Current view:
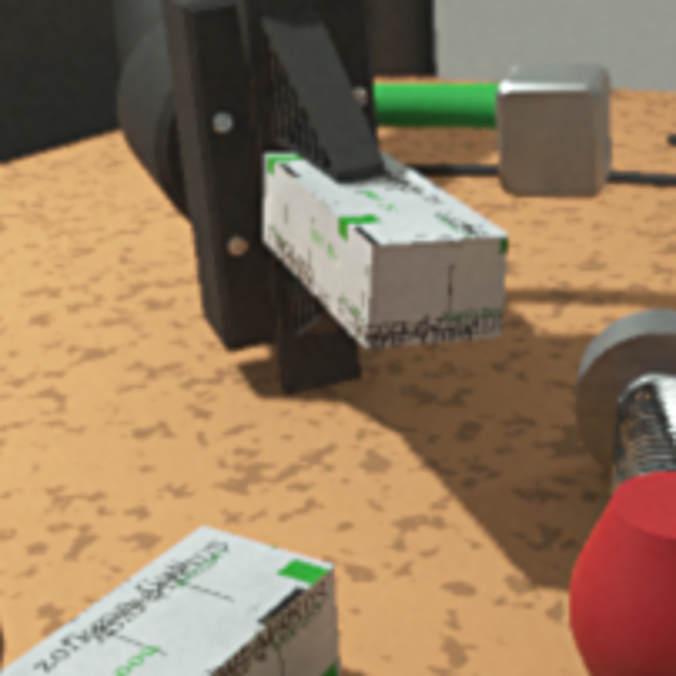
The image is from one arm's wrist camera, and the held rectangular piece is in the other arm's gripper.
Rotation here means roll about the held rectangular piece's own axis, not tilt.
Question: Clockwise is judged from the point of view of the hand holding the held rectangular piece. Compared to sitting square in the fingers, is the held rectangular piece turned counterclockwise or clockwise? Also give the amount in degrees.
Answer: counterclockwise, 8°
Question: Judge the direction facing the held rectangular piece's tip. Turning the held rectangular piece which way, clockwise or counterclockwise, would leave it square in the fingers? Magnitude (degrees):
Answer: counterclockwise, 8°
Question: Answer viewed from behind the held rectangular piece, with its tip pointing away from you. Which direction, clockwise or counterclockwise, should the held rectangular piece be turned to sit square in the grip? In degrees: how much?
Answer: clockwise, 8°
